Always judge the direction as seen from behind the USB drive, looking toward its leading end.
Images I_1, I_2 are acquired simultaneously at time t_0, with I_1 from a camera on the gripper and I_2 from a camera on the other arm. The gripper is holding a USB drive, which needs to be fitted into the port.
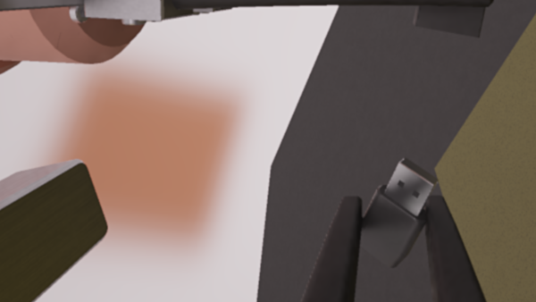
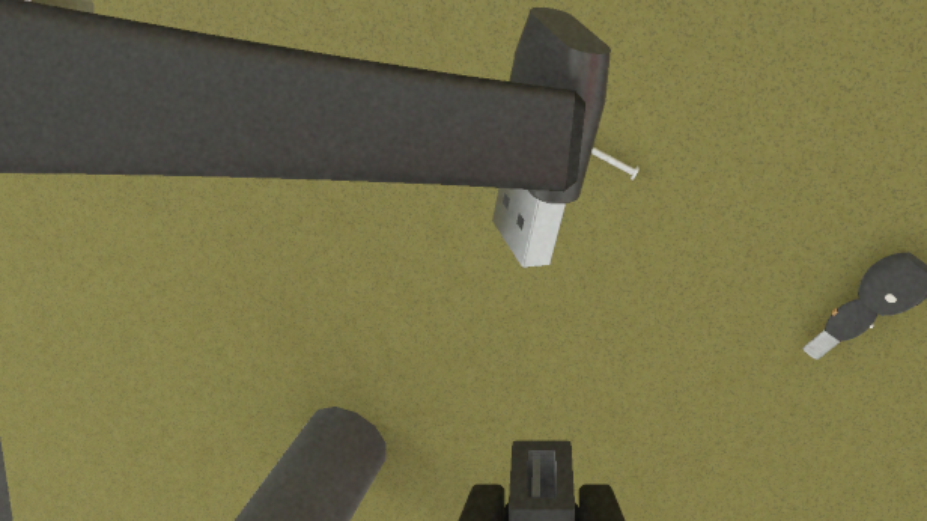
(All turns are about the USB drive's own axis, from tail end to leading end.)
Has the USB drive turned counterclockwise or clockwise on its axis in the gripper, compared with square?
counterclockwise
